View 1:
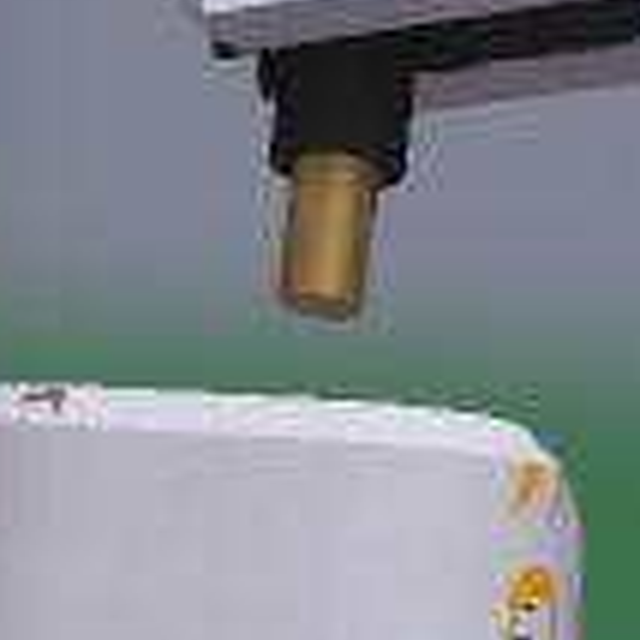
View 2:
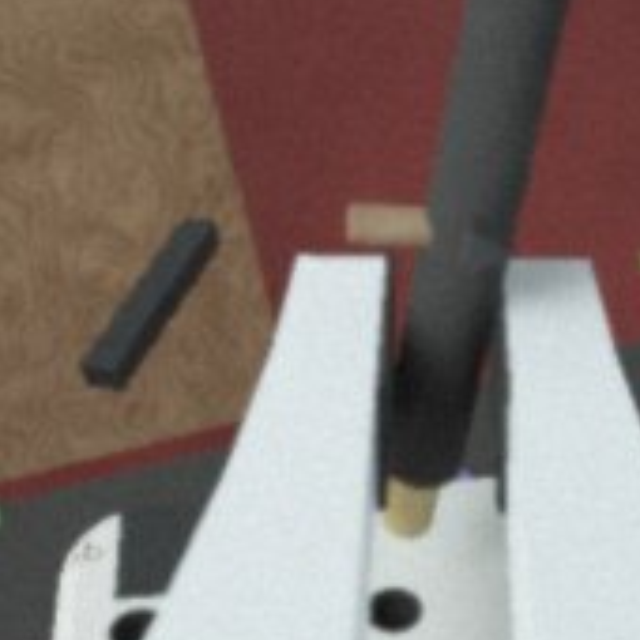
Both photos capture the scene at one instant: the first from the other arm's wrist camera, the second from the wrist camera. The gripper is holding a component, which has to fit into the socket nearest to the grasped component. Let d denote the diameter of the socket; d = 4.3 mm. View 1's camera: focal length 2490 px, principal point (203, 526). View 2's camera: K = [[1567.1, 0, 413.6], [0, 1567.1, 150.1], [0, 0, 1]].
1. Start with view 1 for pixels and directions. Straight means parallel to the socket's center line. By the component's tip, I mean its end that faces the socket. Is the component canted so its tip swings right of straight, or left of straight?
Left
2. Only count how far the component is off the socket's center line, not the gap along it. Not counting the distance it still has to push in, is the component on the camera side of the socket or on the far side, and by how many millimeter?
On the far side, 2 mm.
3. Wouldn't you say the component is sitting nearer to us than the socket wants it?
No
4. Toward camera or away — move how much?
2 mm toward the camera.
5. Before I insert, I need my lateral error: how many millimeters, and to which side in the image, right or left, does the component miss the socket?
2 mm, left
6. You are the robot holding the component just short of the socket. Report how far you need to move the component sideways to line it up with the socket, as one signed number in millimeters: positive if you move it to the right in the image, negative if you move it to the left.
+2 mm
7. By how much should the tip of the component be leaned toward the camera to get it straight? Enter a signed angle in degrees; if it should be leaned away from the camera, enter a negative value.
-8°
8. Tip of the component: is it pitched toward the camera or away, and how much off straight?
Toward, 8°
